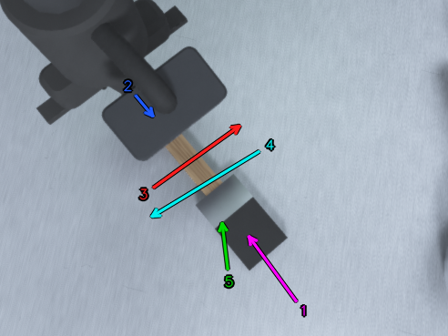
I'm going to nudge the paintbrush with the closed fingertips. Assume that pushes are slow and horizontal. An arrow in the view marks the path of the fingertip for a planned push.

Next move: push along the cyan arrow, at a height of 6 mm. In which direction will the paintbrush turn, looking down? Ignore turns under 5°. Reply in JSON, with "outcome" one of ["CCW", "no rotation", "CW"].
{"outcome": "CCW"}
